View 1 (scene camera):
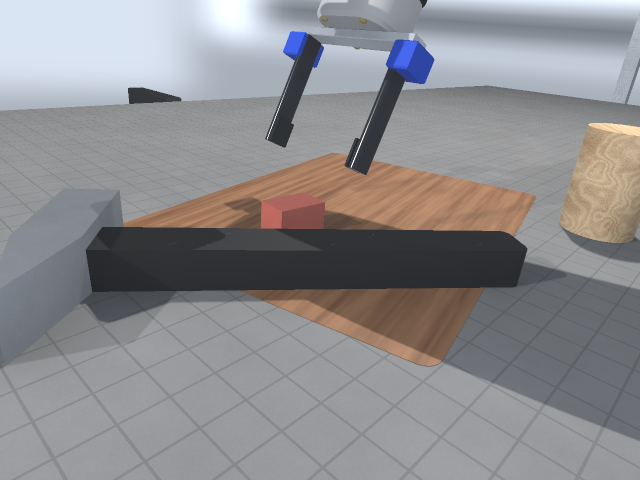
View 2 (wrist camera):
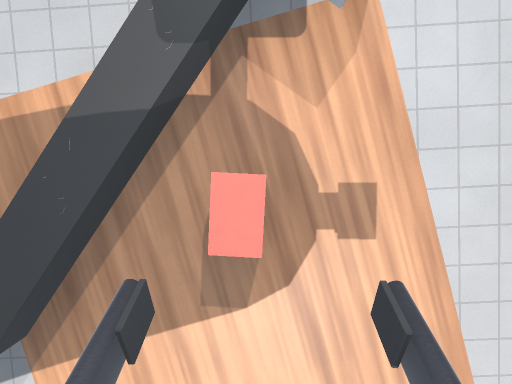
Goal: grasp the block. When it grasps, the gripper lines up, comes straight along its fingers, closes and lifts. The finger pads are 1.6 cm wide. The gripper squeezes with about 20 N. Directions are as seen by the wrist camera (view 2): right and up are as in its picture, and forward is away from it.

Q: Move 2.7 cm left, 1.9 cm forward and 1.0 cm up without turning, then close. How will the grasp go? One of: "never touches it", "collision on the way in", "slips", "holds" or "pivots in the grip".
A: never touches it

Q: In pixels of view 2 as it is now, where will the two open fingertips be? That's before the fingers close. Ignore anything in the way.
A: (101, 253) and (285, 254)

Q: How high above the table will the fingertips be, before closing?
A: 2.5 cm

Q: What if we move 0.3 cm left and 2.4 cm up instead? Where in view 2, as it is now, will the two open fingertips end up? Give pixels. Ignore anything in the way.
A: (142, 222) and (365, 223)

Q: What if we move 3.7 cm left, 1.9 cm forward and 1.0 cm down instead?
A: (75, 302) and (259, 303)

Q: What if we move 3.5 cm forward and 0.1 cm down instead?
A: (179, 269) and (341, 270)
